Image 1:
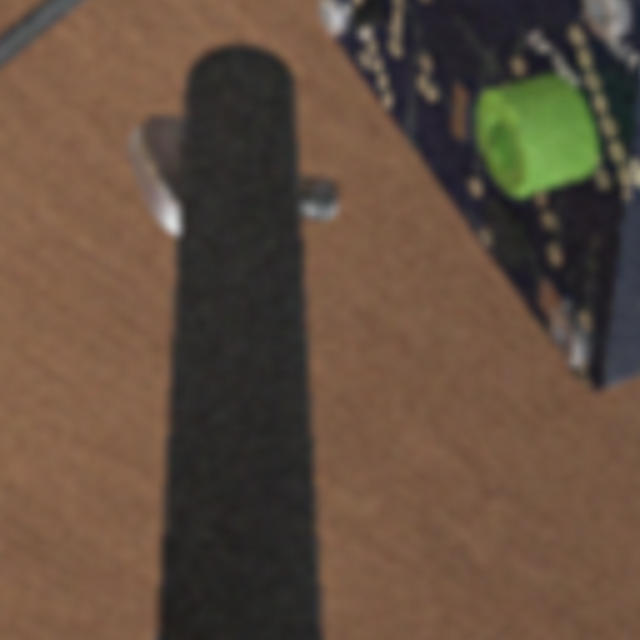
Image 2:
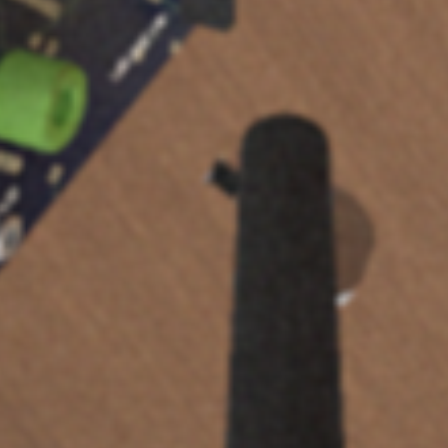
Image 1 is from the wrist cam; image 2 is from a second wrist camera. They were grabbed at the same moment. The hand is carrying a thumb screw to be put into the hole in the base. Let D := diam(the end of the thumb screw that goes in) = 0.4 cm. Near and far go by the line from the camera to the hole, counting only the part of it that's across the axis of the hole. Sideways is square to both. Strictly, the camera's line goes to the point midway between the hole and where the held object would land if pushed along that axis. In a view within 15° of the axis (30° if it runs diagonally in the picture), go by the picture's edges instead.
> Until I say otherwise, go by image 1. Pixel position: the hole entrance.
(500, 144)

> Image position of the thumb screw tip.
(328, 199)

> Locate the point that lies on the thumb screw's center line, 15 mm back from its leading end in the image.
(195, 178)

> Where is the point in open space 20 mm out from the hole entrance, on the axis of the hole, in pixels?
(323, 199)

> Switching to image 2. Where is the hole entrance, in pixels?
(65, 108)

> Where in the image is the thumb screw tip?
(211, 168)

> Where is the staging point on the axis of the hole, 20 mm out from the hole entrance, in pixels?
(214, 150)

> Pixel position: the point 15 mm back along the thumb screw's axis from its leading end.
(321, 241)

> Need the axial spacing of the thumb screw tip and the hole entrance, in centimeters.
2.02

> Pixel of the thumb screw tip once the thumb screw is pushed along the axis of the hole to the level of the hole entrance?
(60, 124)

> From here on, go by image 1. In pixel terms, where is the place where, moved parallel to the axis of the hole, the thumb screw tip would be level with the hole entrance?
(508, 143)

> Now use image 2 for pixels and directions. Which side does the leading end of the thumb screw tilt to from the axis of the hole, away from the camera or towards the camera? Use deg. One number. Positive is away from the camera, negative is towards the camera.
-21

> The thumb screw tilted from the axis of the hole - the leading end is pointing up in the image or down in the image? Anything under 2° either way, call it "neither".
Up

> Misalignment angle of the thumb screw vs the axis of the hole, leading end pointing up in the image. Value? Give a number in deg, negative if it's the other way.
17
